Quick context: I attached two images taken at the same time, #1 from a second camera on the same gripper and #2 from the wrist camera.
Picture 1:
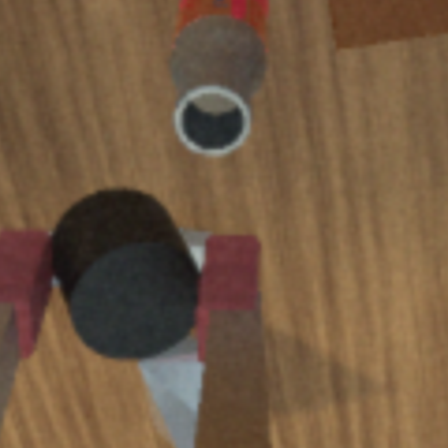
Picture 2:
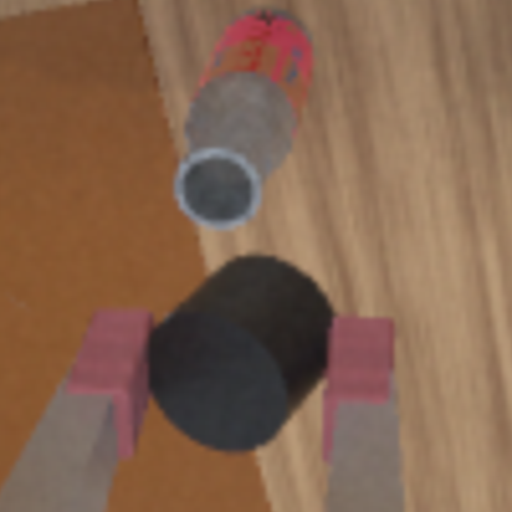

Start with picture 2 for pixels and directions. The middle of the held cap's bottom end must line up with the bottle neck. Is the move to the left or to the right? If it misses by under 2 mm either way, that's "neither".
left
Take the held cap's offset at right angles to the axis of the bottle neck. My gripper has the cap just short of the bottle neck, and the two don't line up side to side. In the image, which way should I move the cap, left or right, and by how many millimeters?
Left, 12 mm
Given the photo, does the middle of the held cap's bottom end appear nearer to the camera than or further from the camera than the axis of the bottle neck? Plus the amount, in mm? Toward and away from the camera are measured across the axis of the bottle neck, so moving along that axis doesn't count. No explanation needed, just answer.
nearer, 4 mm
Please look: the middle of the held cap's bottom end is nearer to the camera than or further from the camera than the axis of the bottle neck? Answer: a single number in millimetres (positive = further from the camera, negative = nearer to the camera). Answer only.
-4
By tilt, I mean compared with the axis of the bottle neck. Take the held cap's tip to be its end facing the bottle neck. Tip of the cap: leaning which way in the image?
Right
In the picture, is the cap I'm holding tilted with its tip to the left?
No
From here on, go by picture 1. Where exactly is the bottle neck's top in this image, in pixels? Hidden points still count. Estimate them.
[212, 121]
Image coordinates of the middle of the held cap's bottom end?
[112, 244]
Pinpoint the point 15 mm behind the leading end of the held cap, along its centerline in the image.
[138, 300]
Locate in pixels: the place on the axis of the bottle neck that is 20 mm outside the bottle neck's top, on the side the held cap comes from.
[206, 179]
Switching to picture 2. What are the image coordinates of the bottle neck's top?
[217, 190]
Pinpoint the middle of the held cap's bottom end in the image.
[272, 322]
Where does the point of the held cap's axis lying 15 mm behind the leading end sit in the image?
[215, 381]
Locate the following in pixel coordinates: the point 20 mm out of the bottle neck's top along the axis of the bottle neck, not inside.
[196, 252]
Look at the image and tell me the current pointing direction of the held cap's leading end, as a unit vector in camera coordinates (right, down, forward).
[0.36, -0.42, 0.83]
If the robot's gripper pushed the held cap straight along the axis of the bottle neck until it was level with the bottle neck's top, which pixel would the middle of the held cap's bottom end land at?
[302, 189]
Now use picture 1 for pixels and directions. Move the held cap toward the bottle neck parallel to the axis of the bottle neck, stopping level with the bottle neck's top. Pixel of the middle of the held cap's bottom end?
[138, 123]
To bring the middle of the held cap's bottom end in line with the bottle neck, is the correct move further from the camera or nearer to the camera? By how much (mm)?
nearer, 2 mm
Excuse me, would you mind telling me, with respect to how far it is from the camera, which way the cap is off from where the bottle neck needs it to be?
Too far from the camera
